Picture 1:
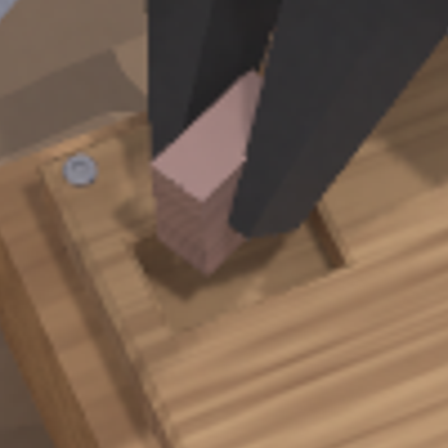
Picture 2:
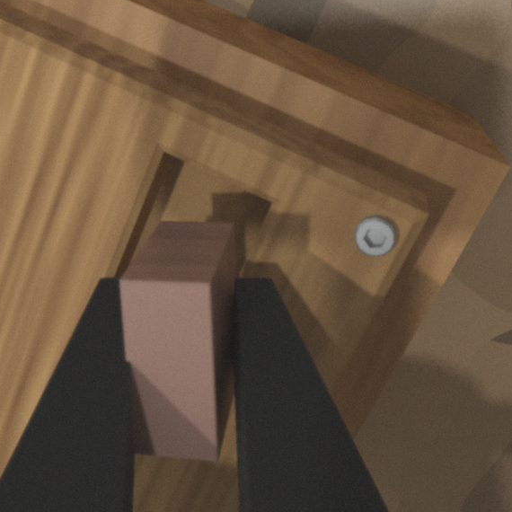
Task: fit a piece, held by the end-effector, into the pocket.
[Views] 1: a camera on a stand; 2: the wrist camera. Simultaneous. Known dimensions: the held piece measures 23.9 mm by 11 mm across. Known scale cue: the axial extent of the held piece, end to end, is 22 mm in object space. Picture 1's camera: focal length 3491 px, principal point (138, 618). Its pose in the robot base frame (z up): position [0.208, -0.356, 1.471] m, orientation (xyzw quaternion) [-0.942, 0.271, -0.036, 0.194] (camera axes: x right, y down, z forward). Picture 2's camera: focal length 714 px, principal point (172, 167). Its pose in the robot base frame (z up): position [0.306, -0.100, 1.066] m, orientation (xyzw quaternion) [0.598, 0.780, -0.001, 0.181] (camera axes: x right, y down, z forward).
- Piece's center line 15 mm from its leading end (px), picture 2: (180, 345)
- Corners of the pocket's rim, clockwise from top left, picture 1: (129, 240), (302, 173), (347, 261), (172, 329)
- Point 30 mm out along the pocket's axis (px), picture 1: (236, 158)
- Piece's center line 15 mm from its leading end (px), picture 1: (228, 159)
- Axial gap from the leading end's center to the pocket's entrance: 3.3 mm
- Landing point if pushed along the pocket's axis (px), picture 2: (206, 288)

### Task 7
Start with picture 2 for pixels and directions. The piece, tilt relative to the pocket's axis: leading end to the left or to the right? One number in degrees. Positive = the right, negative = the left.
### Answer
-4

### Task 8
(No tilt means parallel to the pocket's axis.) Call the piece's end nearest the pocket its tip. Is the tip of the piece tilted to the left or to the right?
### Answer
The tip is tilted to the left.

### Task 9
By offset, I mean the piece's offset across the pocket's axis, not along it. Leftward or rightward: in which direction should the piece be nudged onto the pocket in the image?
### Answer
Leftward

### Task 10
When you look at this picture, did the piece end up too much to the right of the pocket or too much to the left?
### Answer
right
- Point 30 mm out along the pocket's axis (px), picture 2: (106, 354)

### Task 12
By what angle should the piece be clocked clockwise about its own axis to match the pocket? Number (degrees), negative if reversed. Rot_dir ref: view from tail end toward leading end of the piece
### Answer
25

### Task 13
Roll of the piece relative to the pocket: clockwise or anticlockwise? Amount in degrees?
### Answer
Anticlockwise, 25 degrees
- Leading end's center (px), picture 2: (200, 296)
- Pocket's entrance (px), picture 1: (238, 250)

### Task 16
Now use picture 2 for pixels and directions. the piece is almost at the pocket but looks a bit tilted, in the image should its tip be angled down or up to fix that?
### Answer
its tip should be angled down.

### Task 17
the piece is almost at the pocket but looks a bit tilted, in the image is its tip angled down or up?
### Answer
its tip is angled up.

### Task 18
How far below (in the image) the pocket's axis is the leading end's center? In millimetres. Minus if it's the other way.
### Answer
3.2

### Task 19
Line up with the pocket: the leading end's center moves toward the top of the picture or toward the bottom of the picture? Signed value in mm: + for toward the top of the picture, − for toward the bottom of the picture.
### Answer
3.2

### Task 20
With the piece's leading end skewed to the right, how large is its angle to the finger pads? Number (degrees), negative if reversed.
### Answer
11
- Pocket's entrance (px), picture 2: (178, 265)
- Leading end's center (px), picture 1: (232, 211)
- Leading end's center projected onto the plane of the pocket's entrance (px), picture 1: (232, 221)

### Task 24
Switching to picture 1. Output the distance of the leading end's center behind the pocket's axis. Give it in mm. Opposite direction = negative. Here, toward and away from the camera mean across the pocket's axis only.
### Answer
5.5

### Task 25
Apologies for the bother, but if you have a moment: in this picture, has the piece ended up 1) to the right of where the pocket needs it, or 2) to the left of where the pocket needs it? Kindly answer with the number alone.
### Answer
2

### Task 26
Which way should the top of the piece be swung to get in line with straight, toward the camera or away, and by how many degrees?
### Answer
Toward the camera, 4°
